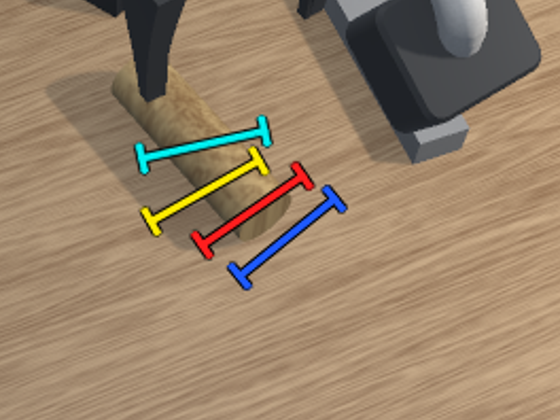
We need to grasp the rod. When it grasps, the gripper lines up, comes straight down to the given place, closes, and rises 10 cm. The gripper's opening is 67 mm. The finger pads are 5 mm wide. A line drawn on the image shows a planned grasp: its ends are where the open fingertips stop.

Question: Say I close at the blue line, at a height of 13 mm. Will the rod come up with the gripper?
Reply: No
